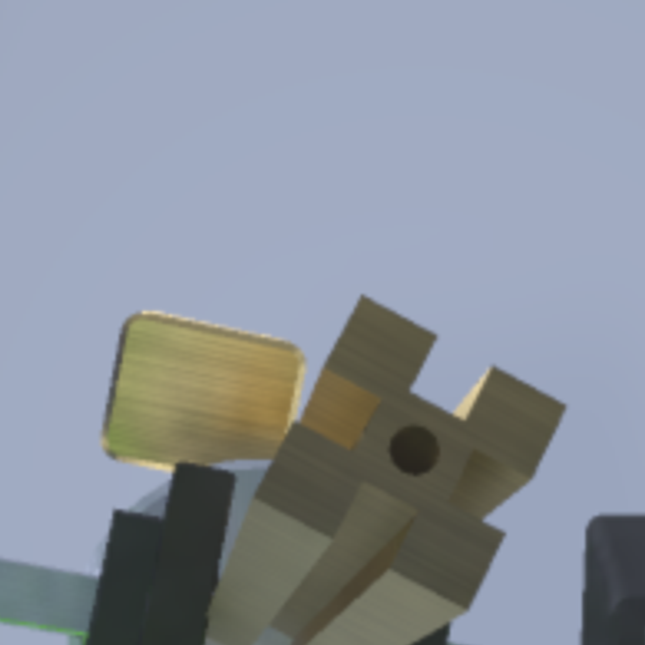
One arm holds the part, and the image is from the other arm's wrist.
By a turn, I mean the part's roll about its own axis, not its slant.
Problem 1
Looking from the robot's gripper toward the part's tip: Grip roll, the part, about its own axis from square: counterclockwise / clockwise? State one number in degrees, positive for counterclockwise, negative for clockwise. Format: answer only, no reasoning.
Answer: 17.0
